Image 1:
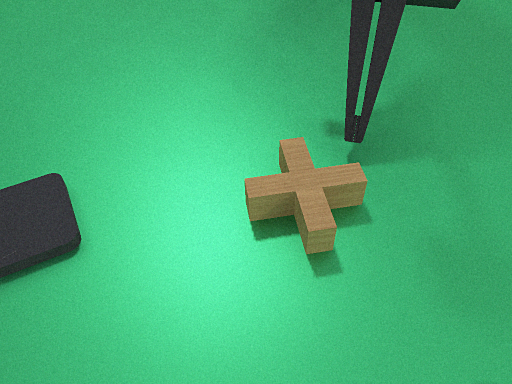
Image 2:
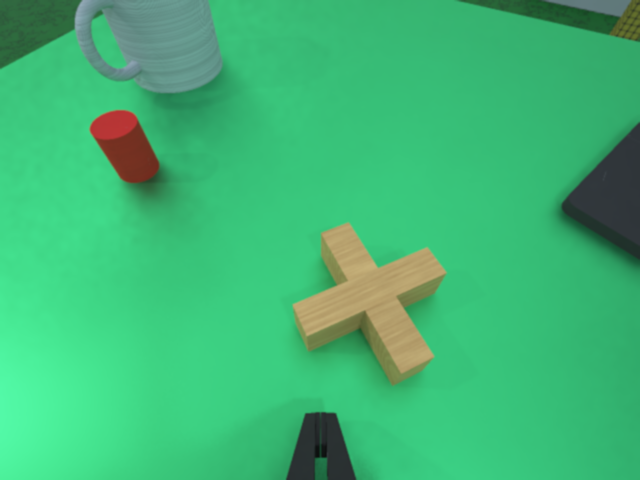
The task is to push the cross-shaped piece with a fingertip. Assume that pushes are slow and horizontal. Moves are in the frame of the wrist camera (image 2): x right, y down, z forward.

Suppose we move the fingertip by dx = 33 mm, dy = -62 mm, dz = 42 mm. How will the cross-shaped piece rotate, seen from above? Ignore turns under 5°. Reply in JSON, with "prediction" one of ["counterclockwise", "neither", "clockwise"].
{"prediction": "neither"}
